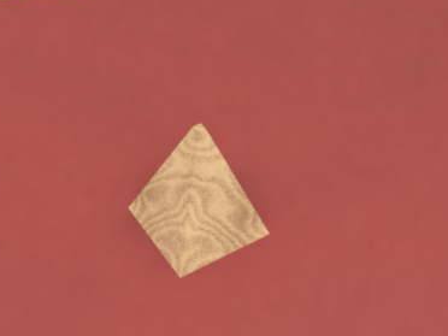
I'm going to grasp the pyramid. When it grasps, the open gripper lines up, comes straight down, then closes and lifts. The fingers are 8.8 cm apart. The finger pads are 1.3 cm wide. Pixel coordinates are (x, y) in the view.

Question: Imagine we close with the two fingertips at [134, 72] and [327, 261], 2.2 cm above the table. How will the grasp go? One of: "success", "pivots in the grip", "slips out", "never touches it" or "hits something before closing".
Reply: success
